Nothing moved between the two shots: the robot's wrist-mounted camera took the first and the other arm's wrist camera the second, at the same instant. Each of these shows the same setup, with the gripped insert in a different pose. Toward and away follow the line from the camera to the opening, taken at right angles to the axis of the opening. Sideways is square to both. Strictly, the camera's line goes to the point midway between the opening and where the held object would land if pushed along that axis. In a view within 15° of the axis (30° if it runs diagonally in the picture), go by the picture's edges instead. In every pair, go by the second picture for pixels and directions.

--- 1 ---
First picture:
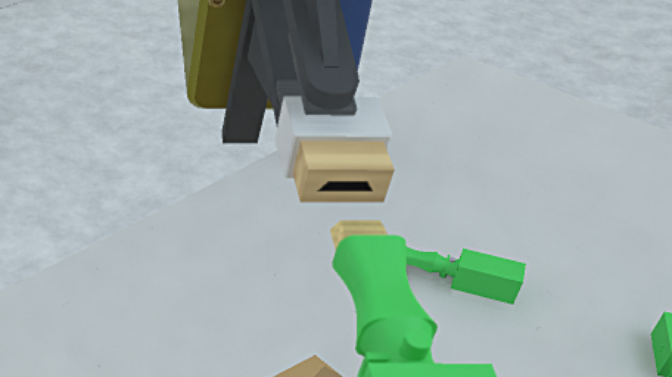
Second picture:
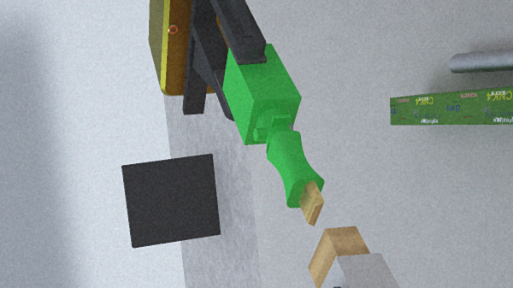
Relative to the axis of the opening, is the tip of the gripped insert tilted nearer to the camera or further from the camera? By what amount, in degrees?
0 degrees

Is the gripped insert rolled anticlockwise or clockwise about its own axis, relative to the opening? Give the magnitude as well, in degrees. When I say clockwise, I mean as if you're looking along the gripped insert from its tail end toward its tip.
0 degrees

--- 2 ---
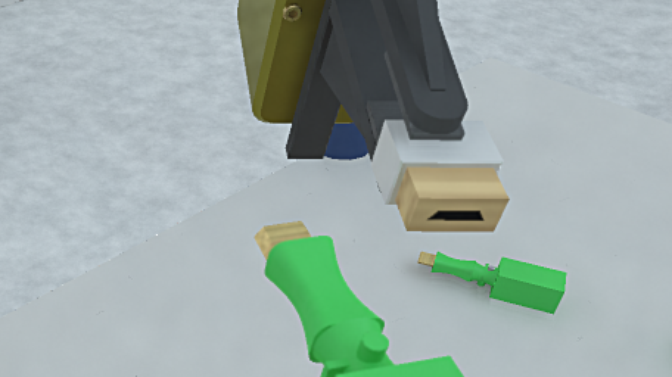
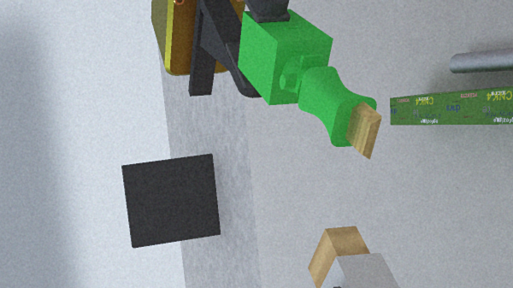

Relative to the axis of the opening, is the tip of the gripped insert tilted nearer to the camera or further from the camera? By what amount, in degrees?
11 degrees nearer

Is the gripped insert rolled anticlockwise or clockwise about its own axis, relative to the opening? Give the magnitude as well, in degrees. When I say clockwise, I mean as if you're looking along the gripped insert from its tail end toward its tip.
0 degrees

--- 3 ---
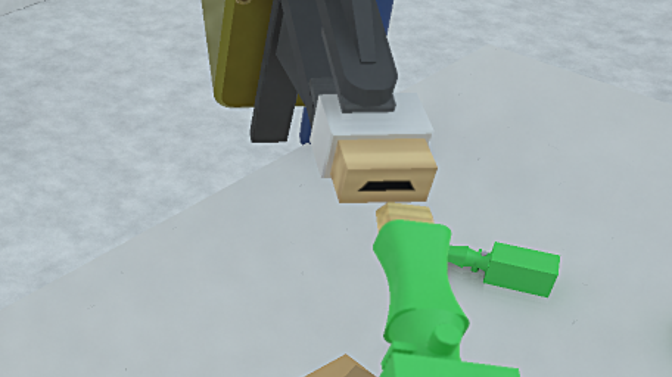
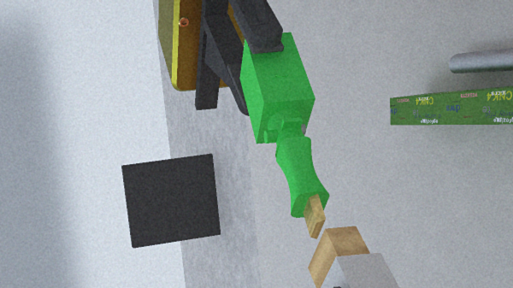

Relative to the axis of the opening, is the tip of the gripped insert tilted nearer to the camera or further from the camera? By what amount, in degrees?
4 degrees further

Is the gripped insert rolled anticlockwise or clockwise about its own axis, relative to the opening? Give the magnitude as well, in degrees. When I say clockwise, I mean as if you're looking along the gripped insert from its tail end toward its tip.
5 degrees clockwise

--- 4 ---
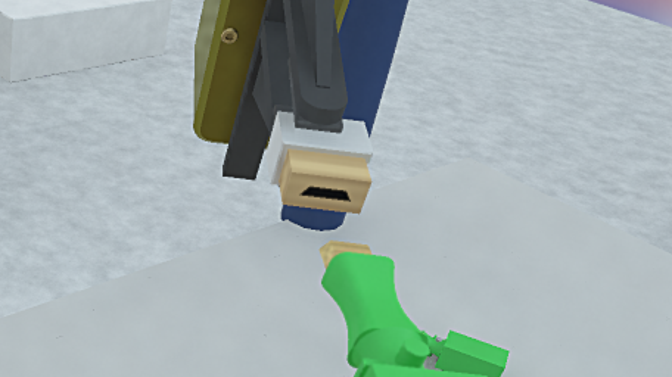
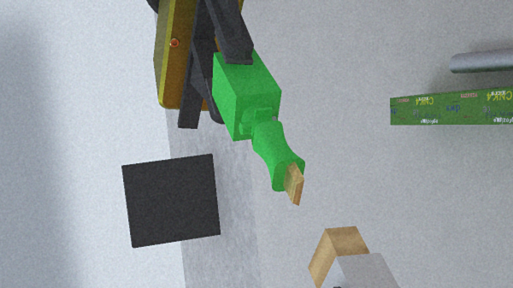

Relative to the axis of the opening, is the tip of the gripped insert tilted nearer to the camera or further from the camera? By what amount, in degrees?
4 degrees nearer

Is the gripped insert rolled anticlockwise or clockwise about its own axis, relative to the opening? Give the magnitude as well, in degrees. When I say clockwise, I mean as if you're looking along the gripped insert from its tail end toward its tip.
4 degrees clockwise

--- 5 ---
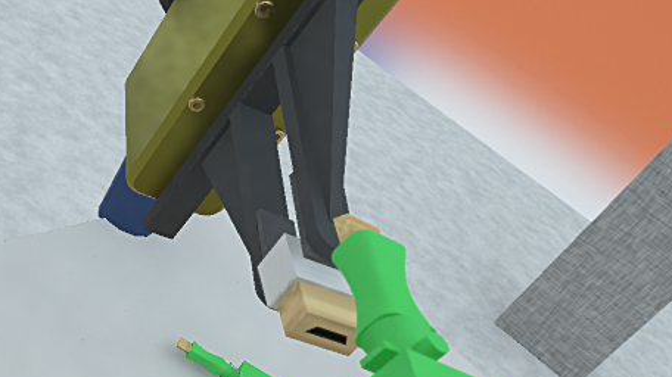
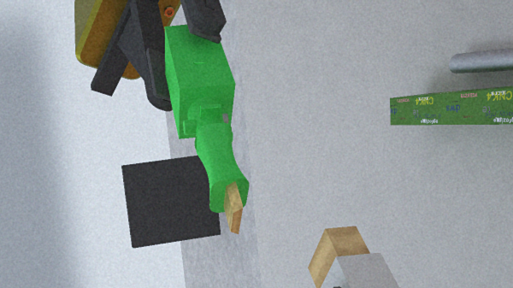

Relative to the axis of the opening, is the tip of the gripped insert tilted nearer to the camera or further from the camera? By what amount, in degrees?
1 degree further

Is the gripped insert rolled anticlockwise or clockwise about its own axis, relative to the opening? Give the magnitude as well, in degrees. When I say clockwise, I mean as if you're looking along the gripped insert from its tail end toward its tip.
4 degrees clockwise

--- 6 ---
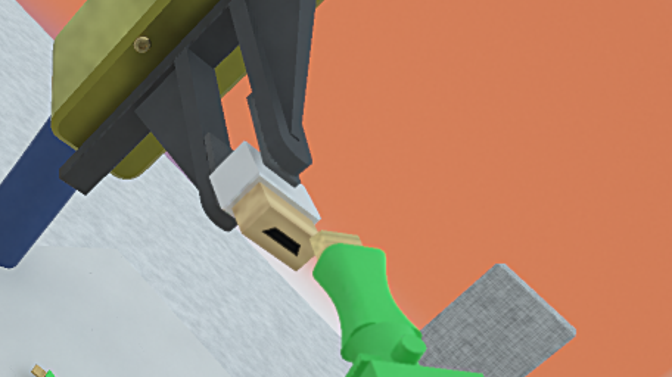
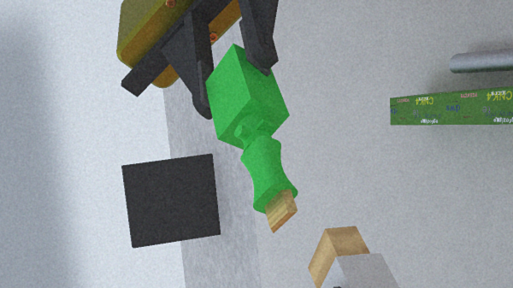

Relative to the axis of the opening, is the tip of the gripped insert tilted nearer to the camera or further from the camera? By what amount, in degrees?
2 degrees nearer

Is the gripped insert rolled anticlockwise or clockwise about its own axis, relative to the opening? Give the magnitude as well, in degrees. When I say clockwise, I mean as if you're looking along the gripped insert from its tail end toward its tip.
27 degrees anticlockwise
